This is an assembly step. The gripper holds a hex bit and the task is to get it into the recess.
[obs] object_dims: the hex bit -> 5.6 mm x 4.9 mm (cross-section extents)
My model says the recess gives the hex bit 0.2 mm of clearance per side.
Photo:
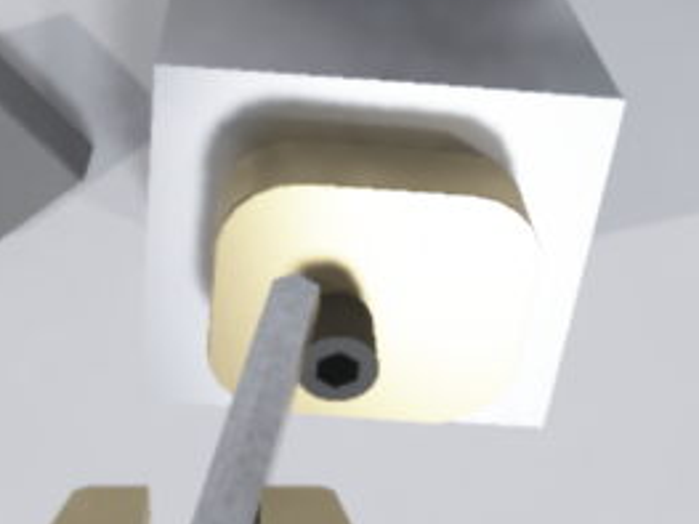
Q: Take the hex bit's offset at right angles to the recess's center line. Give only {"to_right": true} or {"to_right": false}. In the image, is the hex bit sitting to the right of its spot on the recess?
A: {"to_right": false}
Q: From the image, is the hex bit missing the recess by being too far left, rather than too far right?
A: Yes
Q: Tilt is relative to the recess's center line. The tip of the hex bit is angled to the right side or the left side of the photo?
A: It is angled to the right side.
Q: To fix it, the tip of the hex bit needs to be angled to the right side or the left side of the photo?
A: It needs to be angled to the left side.
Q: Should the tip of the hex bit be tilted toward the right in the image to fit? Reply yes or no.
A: no
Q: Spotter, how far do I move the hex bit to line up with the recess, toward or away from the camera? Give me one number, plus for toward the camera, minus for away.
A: -21.4 mm
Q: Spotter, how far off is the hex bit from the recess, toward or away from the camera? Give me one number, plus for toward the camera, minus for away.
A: +21.4 mm
